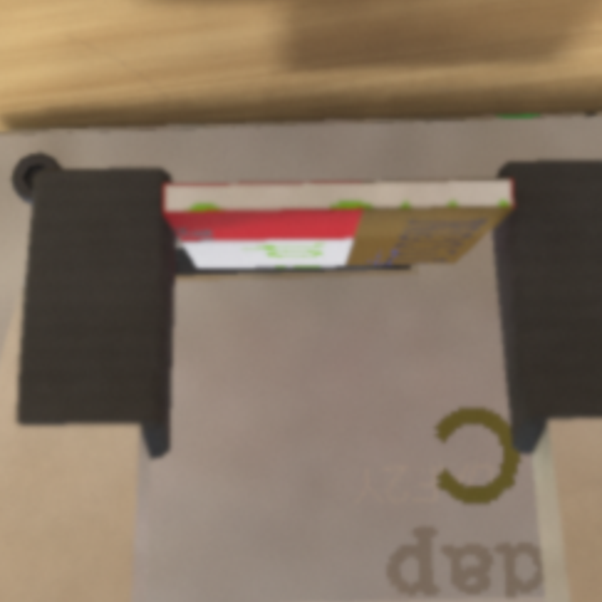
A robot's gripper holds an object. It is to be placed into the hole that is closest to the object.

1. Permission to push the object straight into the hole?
No. Shift the object 4 mm left and 1 mm up in the image. Then slide it straight in.
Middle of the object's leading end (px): (326,254)
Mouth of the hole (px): (288,257)
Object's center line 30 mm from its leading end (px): (336,200)
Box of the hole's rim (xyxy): [167, 239, 411, 275]
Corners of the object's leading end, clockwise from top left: (197,245), (454,241), (455,264), (198,268)
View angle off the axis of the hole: 7.2°
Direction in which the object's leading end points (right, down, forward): [0.03, 0.12, 0.99]

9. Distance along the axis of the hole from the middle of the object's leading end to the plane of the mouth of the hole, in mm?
Unclear when looking along the axis: probably 0 to 14 mm. A look from the side would settle it.
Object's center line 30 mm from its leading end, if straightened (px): (336,200)
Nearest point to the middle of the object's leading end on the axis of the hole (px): (288,243)
